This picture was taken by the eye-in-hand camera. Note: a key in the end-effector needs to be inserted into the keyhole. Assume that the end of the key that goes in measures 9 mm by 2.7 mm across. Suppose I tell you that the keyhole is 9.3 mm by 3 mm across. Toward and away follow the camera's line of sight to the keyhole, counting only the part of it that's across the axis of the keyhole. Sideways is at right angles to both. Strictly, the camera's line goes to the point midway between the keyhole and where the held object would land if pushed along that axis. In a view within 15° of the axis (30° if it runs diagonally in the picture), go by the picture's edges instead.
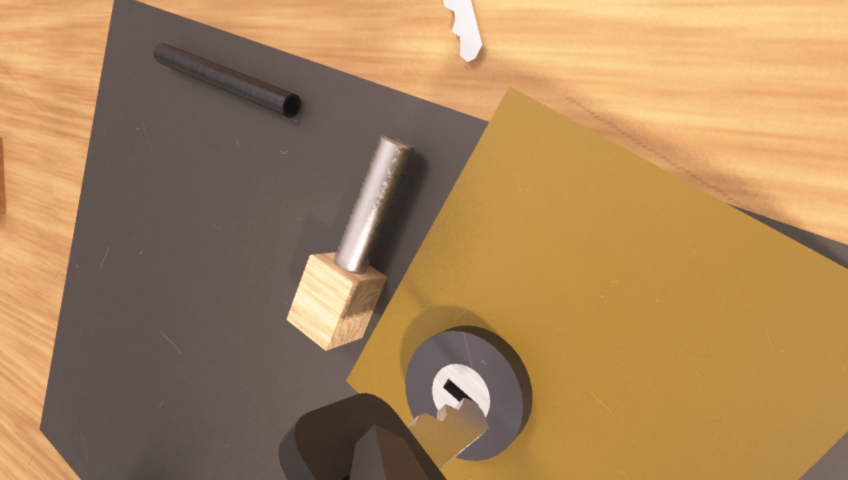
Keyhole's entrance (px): [460, 395]
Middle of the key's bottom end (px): [475, 410]
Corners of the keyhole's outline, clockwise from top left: [448, 377], [478, 404], [472, 413], [442, 387]
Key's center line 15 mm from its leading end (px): [446, 429]
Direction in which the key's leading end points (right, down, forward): [0.44, 0.07, 0.89]
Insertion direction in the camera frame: [0.50, -0.05, 0.87]
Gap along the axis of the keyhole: 8.7 mm
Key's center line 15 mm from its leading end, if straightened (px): [442, 438]
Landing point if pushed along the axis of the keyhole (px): [490, 397]
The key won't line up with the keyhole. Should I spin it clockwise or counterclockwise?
Spin it 10° counterclockwise.
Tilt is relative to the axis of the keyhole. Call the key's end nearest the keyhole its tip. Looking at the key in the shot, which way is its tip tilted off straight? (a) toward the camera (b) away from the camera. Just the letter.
b
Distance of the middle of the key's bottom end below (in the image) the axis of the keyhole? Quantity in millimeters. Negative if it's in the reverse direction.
4.5
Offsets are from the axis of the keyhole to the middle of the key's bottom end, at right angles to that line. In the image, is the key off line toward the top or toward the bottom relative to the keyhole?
Toward the bottom
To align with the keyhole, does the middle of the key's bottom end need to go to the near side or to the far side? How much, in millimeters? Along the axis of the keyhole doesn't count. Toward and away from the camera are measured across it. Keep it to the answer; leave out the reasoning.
6.3 mm to the far side
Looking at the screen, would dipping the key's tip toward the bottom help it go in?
No
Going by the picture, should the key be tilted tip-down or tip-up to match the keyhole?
tip-up
